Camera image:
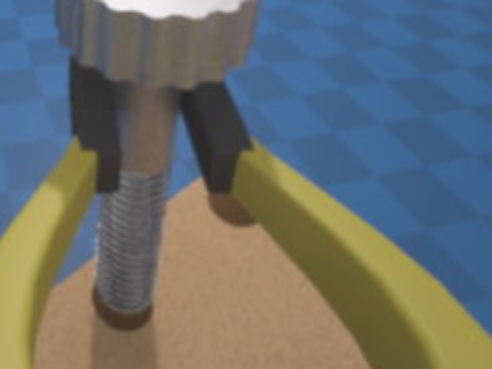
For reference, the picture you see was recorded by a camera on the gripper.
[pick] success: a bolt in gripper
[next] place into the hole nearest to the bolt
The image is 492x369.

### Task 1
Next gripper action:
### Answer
It's lined up and straight, so slide it straight in.
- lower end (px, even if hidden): [124, 284]
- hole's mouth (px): [122, 298]
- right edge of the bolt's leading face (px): [152, 290]
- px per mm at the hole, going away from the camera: 3.0
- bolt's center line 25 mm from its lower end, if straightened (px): [129, 233]
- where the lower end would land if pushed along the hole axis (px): [123, 298]
